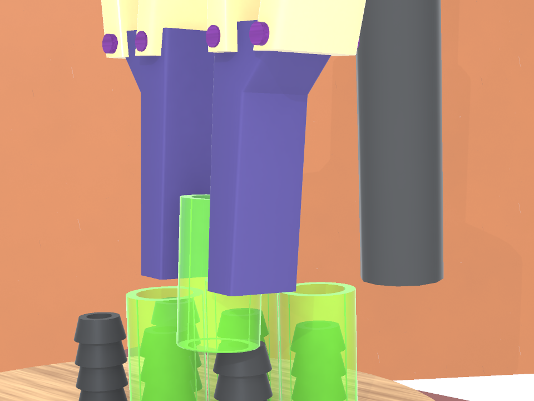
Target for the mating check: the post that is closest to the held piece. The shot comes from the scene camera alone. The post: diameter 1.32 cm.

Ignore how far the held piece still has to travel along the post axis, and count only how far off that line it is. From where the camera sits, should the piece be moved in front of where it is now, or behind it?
behind
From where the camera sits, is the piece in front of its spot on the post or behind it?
in front
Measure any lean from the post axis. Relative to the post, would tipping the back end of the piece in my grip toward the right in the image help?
No
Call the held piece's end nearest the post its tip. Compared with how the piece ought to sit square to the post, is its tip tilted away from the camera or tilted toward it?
Toward it
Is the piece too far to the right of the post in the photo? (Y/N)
N
